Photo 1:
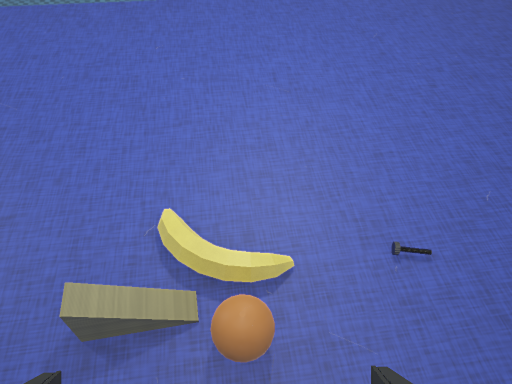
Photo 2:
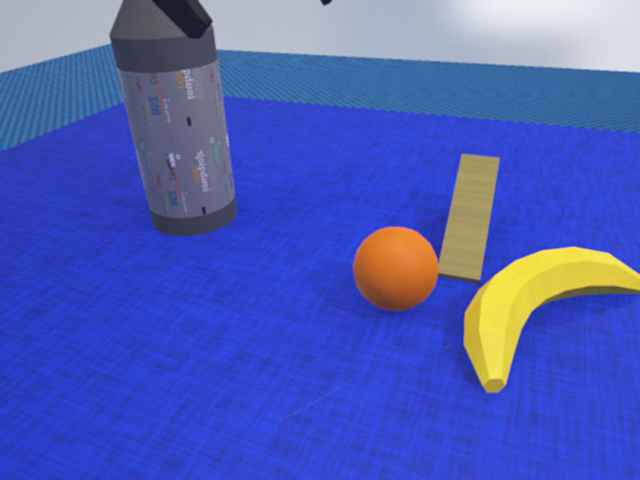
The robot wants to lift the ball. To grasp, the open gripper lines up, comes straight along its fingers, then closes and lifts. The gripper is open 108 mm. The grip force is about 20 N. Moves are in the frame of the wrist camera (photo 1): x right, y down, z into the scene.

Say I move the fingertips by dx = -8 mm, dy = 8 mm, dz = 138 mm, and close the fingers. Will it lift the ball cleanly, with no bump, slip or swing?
No.

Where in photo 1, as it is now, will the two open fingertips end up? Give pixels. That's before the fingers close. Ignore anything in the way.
[148, 298] and [301, 296]

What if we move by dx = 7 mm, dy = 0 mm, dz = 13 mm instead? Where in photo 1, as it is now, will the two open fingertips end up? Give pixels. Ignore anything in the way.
[98, 369] and [379, 364]

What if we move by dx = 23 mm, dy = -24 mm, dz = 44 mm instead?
[159, 285] and [390, 282]

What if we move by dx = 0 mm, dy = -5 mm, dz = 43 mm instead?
[109, 328] and [343, 325]
